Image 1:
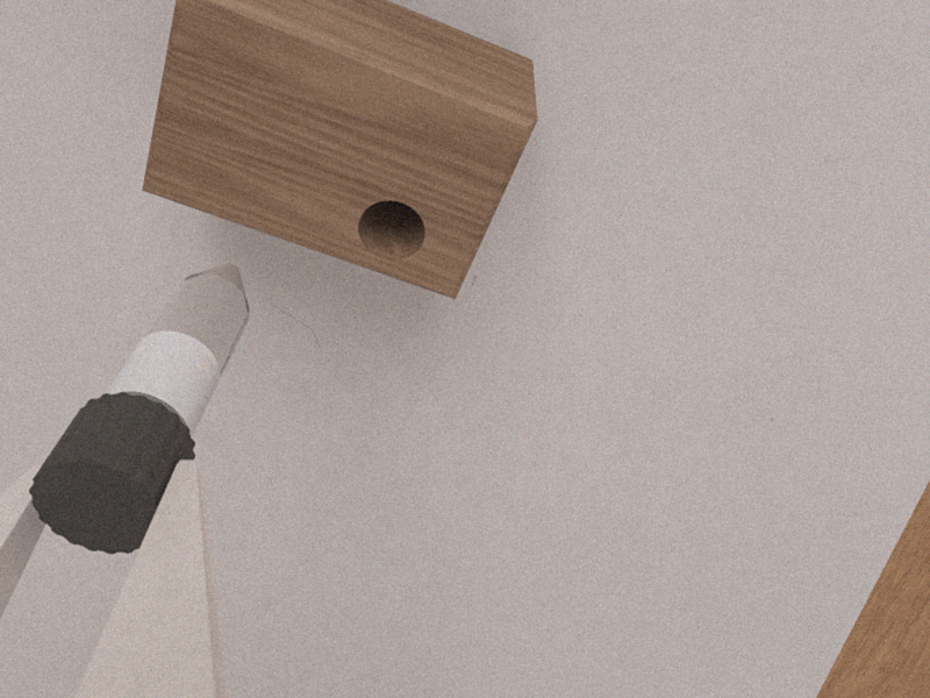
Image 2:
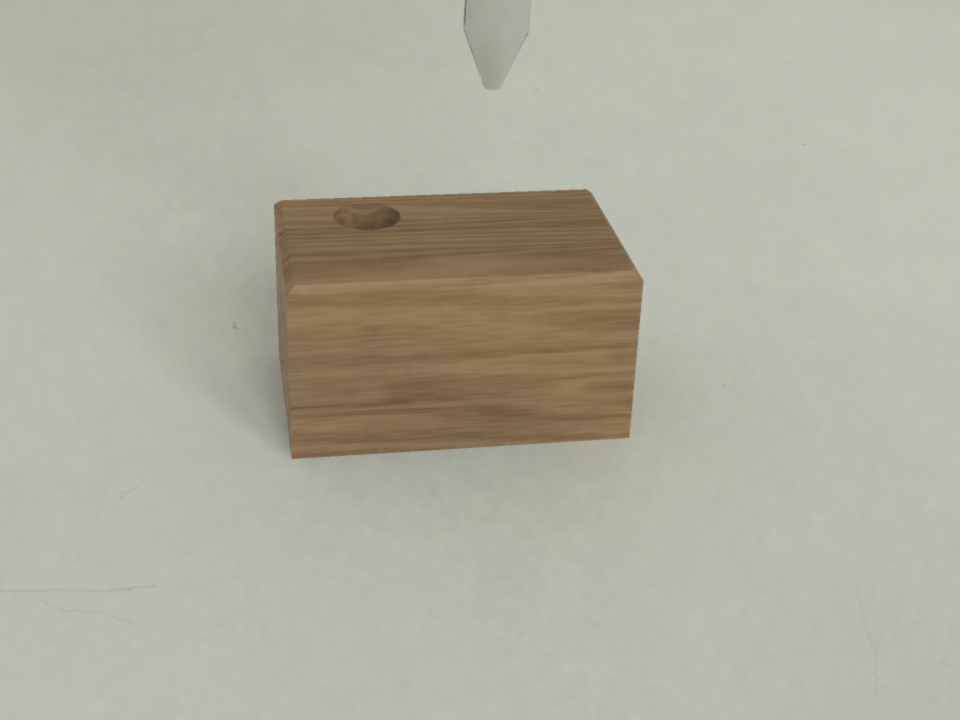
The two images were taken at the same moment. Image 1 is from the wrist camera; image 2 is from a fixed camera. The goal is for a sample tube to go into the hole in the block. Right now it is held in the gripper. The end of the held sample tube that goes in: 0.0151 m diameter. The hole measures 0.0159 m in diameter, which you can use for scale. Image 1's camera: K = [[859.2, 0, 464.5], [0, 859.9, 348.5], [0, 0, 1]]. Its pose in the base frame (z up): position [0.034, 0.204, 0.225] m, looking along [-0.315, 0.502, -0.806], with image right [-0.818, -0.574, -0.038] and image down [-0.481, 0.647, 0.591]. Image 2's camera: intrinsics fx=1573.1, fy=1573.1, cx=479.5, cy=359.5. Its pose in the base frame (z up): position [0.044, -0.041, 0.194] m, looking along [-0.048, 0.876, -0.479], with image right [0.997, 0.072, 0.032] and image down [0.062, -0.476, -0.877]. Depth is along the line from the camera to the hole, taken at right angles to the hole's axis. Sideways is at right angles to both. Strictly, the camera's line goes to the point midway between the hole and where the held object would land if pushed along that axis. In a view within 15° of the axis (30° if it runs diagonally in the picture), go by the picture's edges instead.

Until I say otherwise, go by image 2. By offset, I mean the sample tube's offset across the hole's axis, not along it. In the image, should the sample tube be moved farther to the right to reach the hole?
No
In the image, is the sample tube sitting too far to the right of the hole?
Yes
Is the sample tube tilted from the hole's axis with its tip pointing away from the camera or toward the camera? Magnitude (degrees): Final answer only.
0°
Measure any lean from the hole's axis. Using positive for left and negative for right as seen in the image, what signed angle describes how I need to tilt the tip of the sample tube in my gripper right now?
-2°
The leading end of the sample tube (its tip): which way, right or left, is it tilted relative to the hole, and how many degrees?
Left, 2°
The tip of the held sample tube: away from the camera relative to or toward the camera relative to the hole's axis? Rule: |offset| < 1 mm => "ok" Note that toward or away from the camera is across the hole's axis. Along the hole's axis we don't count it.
Away
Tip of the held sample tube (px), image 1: [231, 271]
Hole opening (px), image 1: [391, 230]
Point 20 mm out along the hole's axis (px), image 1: [381, 275]
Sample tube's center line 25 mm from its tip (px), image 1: [191, 340]
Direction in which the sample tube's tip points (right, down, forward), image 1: [0.06, -0.58, 0.81]
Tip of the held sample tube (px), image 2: [492, 87]
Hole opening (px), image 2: [366, 216]
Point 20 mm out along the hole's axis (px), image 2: [366, 135]
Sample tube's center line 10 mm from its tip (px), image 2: [494, 45]
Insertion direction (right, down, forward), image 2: [-0.03, 0.88, 0.48]
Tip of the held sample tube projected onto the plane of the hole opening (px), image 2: [487, 202]
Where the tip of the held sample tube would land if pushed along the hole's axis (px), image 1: [262, 207]
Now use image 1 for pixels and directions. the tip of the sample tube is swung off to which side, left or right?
right
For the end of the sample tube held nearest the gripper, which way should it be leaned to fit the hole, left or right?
right
